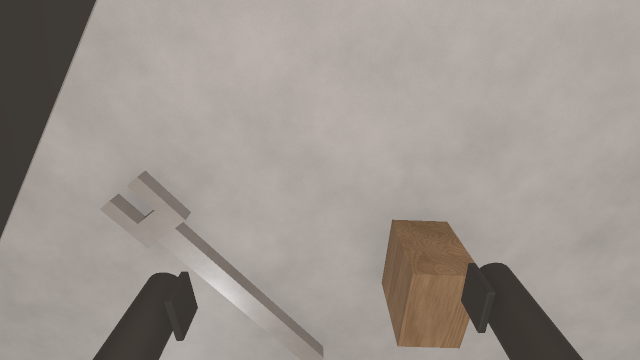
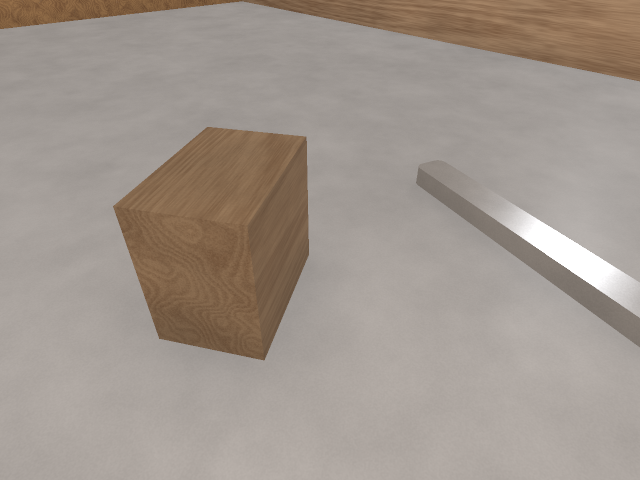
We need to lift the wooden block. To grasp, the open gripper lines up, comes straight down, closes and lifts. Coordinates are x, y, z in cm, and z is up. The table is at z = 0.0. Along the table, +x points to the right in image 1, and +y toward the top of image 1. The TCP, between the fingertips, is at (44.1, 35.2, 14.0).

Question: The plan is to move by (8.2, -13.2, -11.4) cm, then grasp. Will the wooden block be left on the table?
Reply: No

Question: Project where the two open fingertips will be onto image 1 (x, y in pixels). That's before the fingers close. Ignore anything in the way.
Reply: (363, 307) and (473, 304)

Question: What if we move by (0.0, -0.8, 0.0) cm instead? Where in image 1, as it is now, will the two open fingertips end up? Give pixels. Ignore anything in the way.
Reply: (196, 305) and (459, 298)

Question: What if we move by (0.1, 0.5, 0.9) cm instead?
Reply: (184, 298) and (484, 290)
